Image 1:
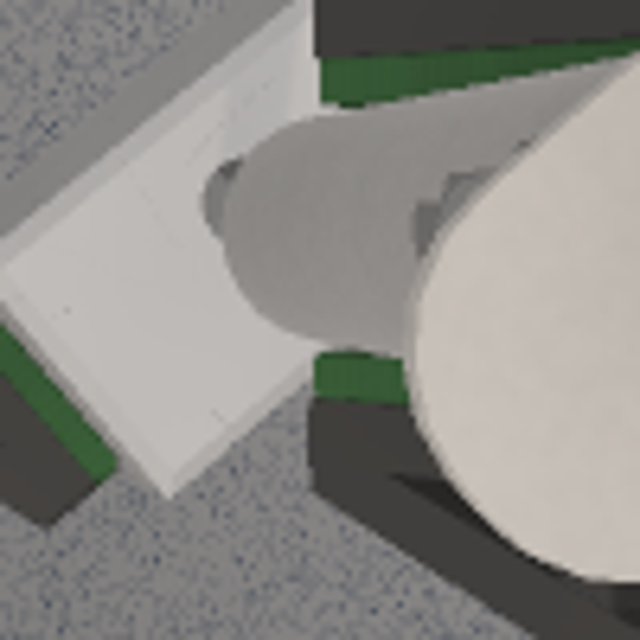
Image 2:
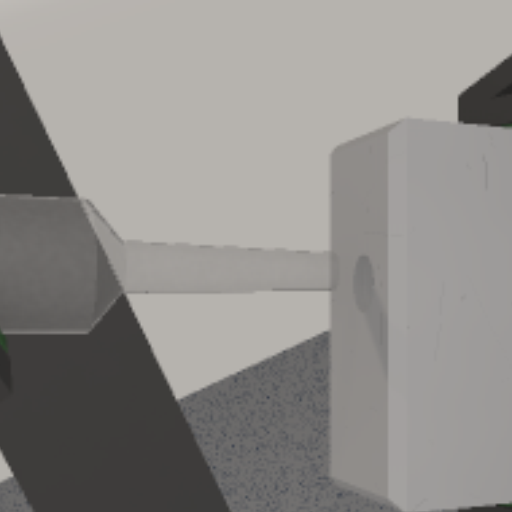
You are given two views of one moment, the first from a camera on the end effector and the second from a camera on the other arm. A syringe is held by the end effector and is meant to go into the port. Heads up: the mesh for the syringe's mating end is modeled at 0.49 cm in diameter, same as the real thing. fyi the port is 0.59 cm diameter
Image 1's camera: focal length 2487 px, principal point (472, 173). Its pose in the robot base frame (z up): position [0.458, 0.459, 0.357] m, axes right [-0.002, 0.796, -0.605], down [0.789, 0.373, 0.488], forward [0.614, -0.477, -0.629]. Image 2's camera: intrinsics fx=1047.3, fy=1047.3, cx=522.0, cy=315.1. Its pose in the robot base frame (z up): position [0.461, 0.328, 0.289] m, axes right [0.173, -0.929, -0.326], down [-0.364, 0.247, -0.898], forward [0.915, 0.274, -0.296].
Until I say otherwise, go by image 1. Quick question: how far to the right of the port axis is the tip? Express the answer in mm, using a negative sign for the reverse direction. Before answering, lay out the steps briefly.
Tip at (251, 227), port at (247, 202)
Gap along the axis ≈ 2.9 mm
Pushed straight in, it lands at (243, 227)
Its miss has a component of 4.0 px to the left
Scale that way ≈ 15.29 px/mm
Offset = 4.0 / 15.29 = 0.3 mm
Answer: -0.3
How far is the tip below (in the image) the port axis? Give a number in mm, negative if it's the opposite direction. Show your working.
Tip at (251, 227), port at (247, 202)
Gap along the axis ≈ 2.9 mm
Pushed straight in, it lands at (243, 227)
Its miss has a component of 24.6 px toward the bottom of the picture
Scale that way ≈ 15.5 px/mm
Offset = 24.6 / 15.5 = 1.6 mm
Answer: 1.6
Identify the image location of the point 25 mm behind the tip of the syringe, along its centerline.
(339, 228)
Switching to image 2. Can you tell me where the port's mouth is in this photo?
(363, 283)
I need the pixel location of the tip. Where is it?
(333, 271)
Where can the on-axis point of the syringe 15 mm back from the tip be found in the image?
(182, 268)
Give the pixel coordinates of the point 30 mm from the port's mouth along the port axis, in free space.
(44, 278)
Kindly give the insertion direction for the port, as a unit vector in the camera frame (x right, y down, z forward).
[0.87, 0.00, 0.50]
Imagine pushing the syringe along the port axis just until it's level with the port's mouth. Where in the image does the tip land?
(359, 272)
